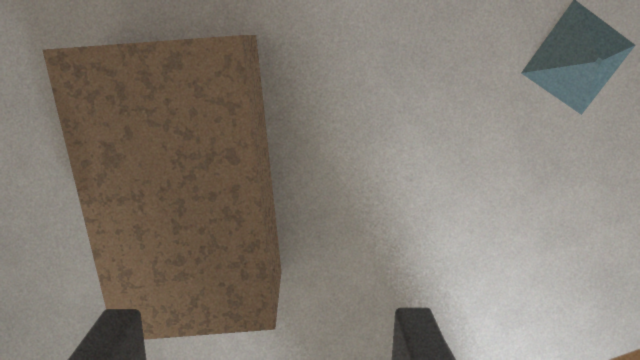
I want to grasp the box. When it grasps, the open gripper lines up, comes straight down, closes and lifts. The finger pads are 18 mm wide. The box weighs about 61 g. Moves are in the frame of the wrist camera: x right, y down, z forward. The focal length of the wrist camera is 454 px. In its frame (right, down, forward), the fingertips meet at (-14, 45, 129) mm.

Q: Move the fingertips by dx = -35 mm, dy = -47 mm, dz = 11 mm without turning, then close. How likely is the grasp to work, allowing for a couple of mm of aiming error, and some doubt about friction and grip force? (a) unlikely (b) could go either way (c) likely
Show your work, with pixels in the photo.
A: Open fingertips: (42, 174) and (273, 175)
Their height above the table: 46 mm
Way in: clear.
Between the pads: nothing. They close 4 mm short of it.
Answer: a

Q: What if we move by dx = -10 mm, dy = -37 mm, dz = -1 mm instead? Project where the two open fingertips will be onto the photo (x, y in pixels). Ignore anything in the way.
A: (108, 210) and (359, 211)
